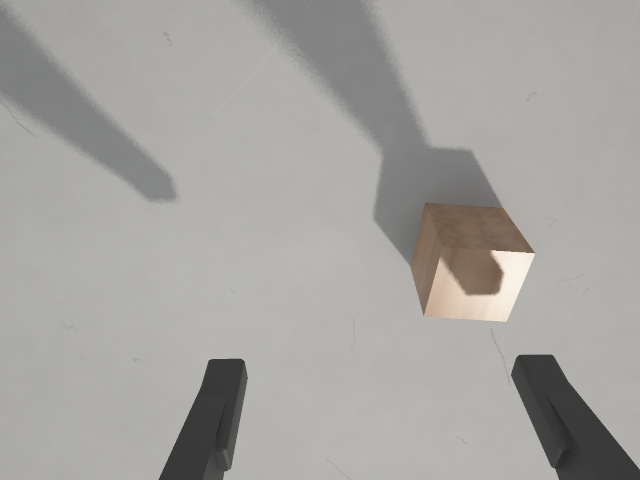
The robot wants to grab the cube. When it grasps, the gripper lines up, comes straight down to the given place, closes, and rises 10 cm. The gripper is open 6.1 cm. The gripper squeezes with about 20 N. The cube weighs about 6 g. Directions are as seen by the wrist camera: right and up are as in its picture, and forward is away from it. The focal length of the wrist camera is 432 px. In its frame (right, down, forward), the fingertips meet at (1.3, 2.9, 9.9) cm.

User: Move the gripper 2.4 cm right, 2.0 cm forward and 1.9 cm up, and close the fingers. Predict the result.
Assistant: It's held firmly, and lifts cleanly.
